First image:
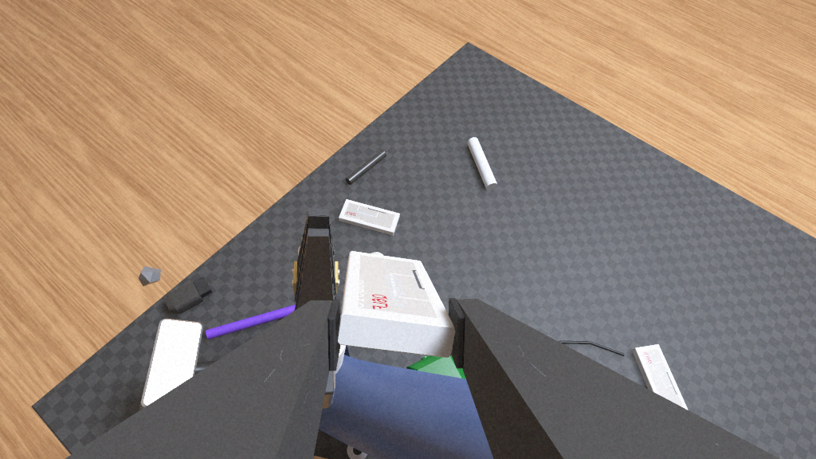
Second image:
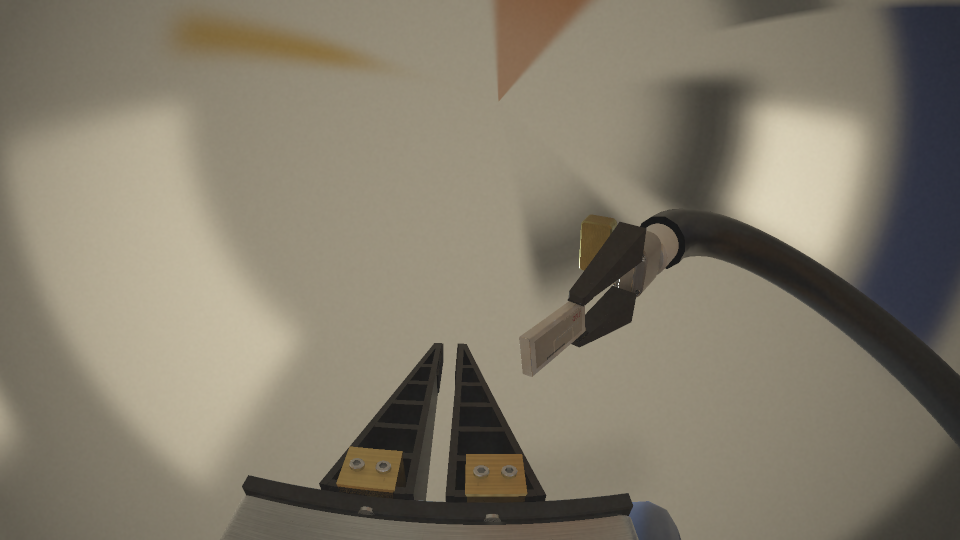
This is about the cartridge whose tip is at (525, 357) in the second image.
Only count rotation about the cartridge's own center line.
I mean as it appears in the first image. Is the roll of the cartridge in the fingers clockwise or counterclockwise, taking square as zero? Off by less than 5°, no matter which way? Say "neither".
clockwise
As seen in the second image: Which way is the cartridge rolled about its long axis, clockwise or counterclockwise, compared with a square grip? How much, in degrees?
9° counterclockwise
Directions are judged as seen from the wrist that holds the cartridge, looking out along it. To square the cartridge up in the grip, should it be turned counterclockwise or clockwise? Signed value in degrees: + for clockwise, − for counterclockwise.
-9
